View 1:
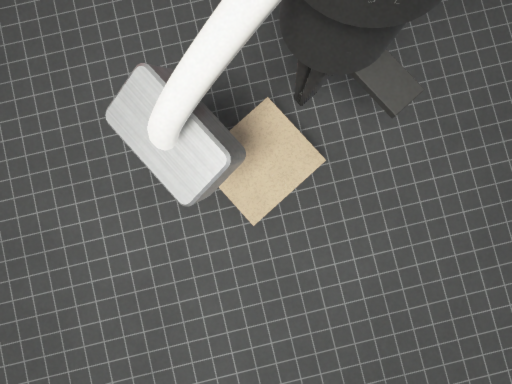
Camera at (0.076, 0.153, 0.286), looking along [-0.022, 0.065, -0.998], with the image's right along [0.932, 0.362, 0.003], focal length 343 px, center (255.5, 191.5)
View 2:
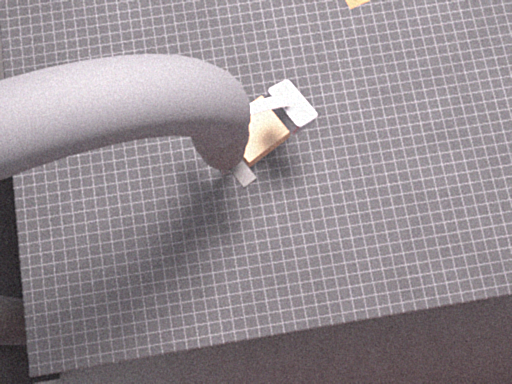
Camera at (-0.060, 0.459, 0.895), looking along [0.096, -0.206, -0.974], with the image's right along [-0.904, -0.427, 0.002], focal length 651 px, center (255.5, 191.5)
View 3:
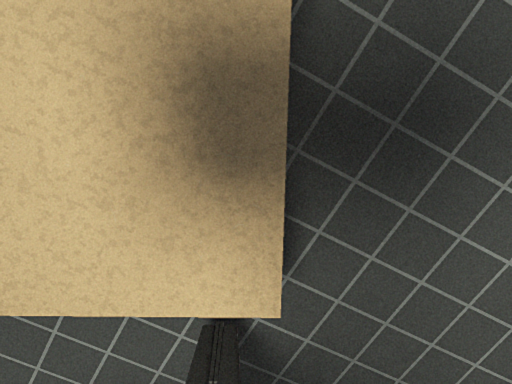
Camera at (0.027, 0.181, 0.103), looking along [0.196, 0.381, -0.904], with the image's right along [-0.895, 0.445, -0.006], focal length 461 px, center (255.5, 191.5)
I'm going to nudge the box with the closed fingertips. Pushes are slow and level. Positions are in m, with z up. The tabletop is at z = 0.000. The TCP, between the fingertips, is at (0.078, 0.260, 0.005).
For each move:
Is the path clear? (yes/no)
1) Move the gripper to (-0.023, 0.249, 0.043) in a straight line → yes
